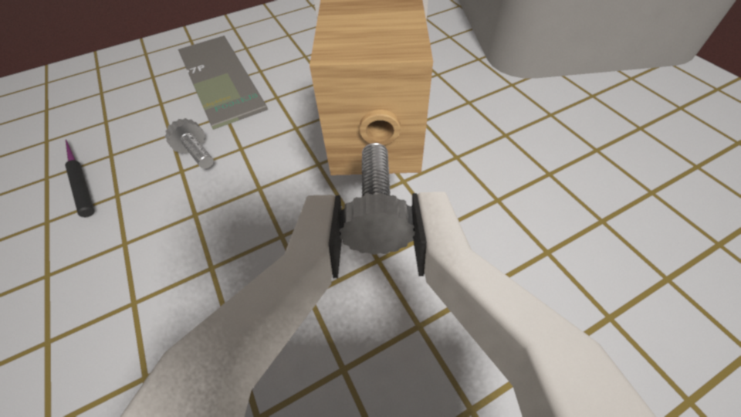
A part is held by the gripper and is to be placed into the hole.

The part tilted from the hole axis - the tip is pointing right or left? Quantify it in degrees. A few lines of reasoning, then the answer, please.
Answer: Tip at (374, 152)
30 mm back along its center line: (376, 217)
If it were straight, that would be at (375, 218)
The difference has a component of 1.4 px right
At about 3.07 px/mm, that's 1.4 / 3.07 = 0.5 mm
Its tail end leans asin(0.5 / 30) = 1° that way, so its tip points left
So: left, 1°

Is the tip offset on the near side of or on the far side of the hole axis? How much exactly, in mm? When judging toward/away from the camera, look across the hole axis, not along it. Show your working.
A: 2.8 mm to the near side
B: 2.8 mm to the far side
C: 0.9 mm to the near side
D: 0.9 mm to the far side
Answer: Tip at (374, 152), hole at (379, 131)
Gap along the axis ≈ 14.4 mm
Pushed straight in, it lands at (374, 125)
Its miss has a component of 5.3 px to the near side
Scale that way ≈ 1.9 px/mm
Offset = 5.3 / 1.9 = 2.8 mm
So: A

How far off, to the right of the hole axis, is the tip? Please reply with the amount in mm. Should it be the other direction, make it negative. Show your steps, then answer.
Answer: Tip at (374, 152), hole at (379, 131)
Gap along the axis ≈ 14.4 mm
Pushed straight in, it lands at (374, 125)
Its miss has a component of 5.3 px left
Scale that way ≈ 2.5 px/mm
Offset = 5.3 / 2.5 = 2.1 mm
So: -2.1
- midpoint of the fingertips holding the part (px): (376, 210)
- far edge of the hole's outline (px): (380, 141)
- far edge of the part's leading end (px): (375, 161)
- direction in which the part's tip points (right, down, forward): [-0.01, -0.80, 0.60]
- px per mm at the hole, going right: 2.5
